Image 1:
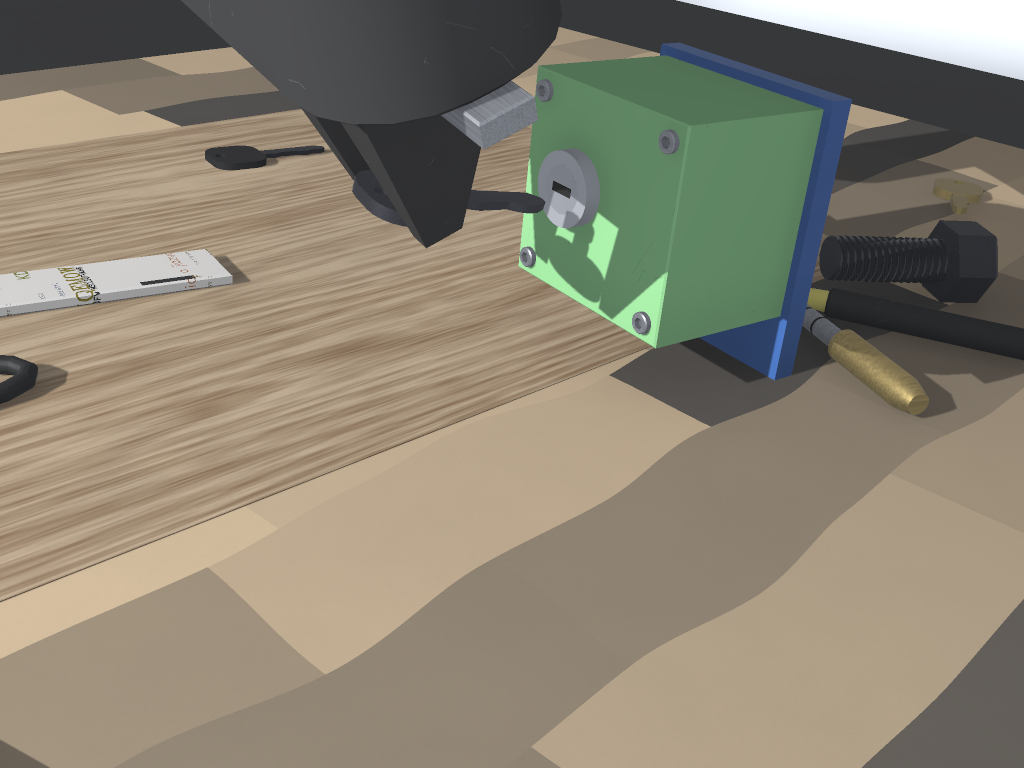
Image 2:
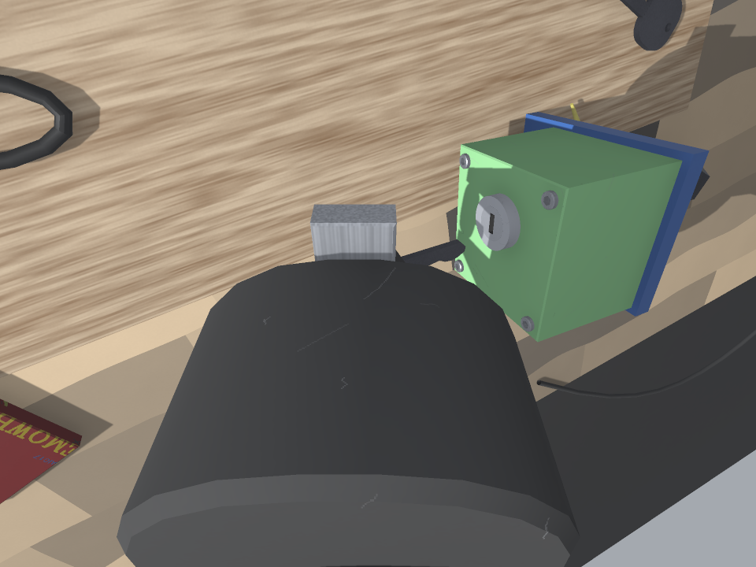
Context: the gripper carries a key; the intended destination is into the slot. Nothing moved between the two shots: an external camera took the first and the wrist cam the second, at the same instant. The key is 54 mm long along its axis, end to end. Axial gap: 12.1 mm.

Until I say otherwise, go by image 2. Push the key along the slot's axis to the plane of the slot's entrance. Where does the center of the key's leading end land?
x=489, y=240
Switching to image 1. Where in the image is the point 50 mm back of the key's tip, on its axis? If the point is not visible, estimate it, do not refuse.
x=376, y=197
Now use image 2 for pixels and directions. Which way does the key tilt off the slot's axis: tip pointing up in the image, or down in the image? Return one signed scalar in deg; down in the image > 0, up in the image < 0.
-2
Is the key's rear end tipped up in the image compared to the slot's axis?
No
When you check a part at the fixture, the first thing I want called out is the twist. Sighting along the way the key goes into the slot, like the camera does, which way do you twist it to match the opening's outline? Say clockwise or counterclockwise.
counterclockwise
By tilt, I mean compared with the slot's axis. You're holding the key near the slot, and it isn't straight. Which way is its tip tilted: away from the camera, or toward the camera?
away
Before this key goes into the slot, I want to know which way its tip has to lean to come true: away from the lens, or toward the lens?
Toward the lens
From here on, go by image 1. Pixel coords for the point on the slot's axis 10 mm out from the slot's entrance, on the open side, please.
x=532, y=194
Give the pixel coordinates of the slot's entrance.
x=561, y=189
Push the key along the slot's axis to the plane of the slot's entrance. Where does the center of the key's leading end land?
x=577, y=198
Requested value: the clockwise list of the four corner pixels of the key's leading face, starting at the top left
x=541, y=197, x=545, y=201, x=542, y=209, x=538, y=205
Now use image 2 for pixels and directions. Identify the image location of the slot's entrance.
x=491, y=223
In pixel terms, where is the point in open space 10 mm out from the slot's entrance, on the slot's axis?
x=469, y=229
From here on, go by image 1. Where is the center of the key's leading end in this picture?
x=542, y=203
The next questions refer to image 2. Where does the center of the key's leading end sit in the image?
x=463, y=247
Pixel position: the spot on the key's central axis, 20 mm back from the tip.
x=420, y=260
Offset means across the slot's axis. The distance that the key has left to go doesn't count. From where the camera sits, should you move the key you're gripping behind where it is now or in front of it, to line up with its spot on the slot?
In front
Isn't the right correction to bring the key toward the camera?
Yes
